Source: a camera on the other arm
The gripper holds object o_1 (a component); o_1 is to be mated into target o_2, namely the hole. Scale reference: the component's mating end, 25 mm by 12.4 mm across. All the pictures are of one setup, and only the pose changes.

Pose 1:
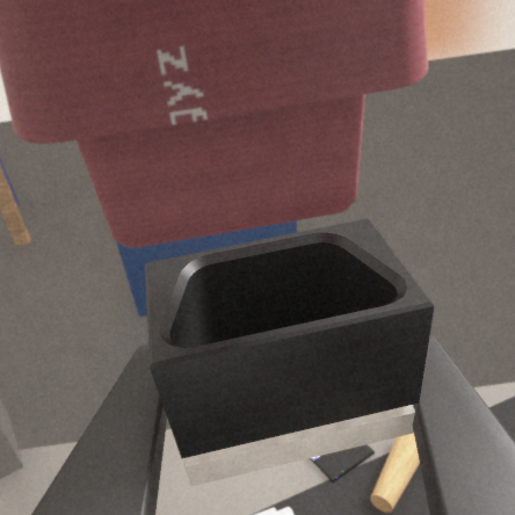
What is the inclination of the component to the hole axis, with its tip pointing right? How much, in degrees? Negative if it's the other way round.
-1
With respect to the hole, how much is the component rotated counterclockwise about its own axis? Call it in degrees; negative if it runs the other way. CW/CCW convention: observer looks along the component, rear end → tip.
-3
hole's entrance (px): [274, 280]
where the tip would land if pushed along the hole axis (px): [244, 286]
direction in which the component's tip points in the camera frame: [0.09, 0.68, 0.73]

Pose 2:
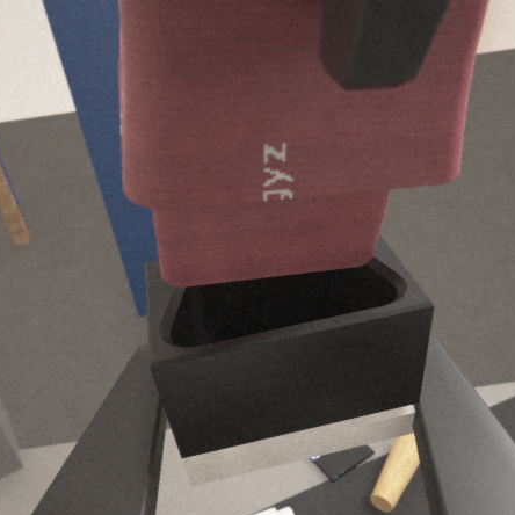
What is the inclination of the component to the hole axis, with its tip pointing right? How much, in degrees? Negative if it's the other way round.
-8
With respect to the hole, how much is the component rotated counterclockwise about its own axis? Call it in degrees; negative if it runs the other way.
0
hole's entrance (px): [274, 280]
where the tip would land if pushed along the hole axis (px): [264, 272]
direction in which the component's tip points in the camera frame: [-0.03, 0.71, 0.71]

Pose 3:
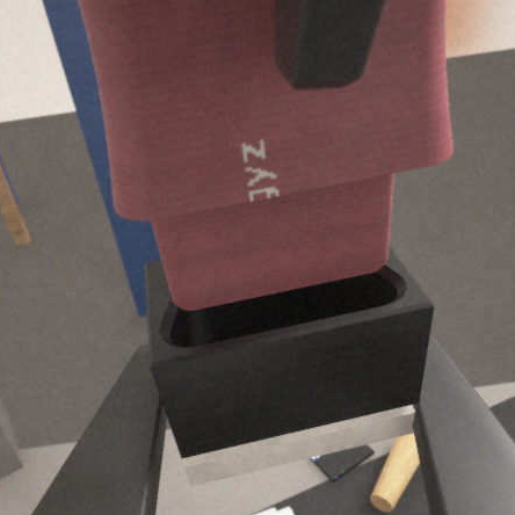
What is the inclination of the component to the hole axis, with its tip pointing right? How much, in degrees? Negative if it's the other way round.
0
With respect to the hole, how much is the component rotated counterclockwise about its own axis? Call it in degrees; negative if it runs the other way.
0
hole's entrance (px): [274, 280]
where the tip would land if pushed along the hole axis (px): [274, 280]
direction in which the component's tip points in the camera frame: [0.11, 0.77, 0.63]

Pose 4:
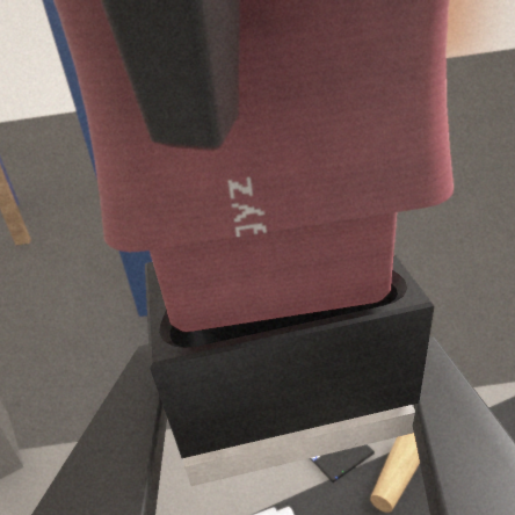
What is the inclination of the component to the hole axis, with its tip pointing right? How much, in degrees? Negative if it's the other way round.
0
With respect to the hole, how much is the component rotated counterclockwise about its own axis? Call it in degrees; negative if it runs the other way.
-5
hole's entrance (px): [274, 280]
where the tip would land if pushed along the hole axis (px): [275, 292]
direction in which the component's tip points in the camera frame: [0.11, 0.77, 0.63]

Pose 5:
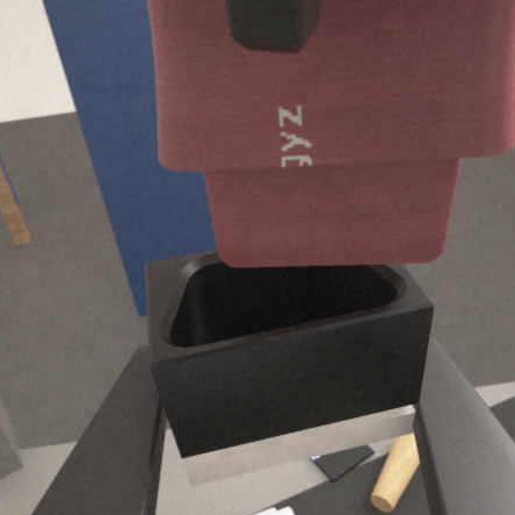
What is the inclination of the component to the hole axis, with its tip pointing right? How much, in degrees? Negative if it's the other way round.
0
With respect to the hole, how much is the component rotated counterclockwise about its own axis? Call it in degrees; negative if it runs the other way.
-17
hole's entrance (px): [274, 280]
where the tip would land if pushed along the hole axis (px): [327, 268]
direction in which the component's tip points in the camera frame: [0.10, 0.75, 0.65]

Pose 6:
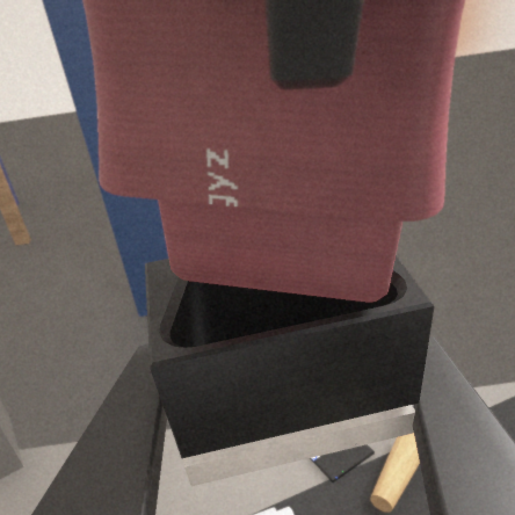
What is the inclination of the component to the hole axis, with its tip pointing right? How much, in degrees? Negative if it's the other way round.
-4
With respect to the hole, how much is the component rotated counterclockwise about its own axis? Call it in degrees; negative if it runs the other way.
-23
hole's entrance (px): [274, 280]
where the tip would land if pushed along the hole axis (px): [284, 278]
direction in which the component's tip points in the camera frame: [0.03, 0.73, 0.68]

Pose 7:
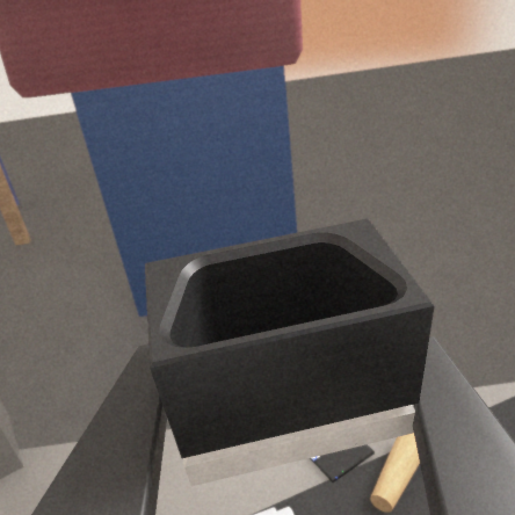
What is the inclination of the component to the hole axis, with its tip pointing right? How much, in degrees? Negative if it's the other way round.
-2
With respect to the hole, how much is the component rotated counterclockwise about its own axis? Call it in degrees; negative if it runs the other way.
1
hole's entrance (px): [274, 280]
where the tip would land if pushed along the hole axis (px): [206, 286]
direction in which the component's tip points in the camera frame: [0.10, 0.87, 0.48]

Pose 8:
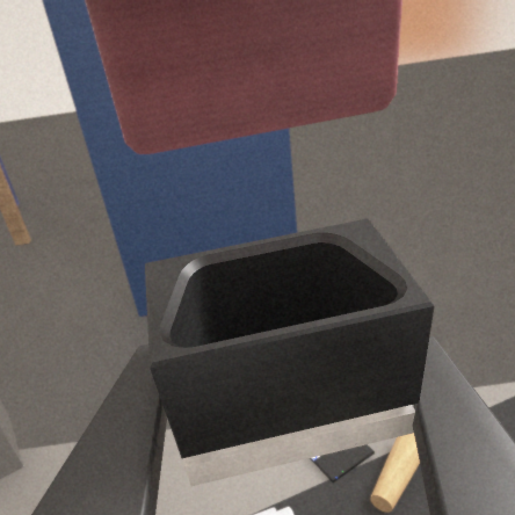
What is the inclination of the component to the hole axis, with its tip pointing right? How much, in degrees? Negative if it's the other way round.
0
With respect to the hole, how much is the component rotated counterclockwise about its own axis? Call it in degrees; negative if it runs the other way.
0
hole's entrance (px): [274, 280]
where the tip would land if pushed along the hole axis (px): [271, 281]
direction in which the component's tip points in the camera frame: [0.11, 0.77, 0.63]
